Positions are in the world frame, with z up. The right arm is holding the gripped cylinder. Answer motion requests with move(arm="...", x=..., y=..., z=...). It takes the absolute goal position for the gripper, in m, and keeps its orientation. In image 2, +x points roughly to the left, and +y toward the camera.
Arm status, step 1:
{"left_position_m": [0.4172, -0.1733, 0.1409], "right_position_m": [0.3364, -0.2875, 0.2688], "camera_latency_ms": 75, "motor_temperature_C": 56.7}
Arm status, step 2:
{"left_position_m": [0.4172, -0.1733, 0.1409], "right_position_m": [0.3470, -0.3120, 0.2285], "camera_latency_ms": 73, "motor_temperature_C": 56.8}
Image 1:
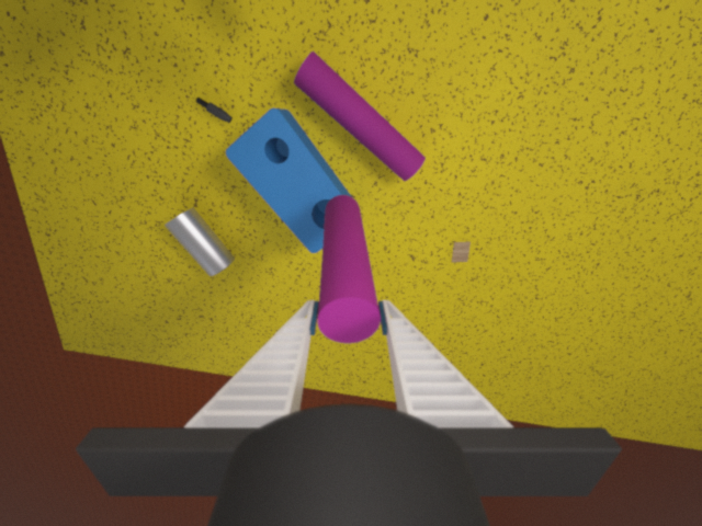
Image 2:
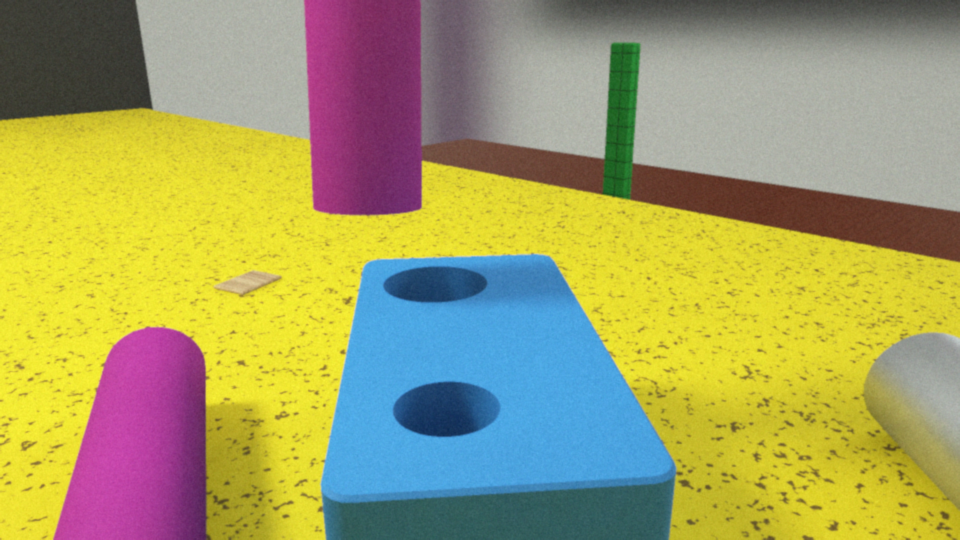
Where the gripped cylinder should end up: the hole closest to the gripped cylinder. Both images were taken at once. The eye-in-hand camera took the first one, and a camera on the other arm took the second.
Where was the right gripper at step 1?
[0.3364, -0.2875, 0.2688]
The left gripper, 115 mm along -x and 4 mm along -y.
move(arm="left", x=0.3022, y=-0.1773, z=0.1409)
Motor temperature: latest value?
56.8 C
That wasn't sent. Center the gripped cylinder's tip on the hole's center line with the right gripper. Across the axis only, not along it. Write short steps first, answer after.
Now at [0.3470, -0.3120, 0.2285]
Move by [-0.0174, 0.0005, 0.0000]
x: 0.3470 - 0.0174 = 0.3296
y: -0.3120 + 0.0005 = -0.3115
z: 0.2285 + 0.0000 = 0.2285
So: move(arm="right", x=0.3296, y=-0.3115, z=0.2285)
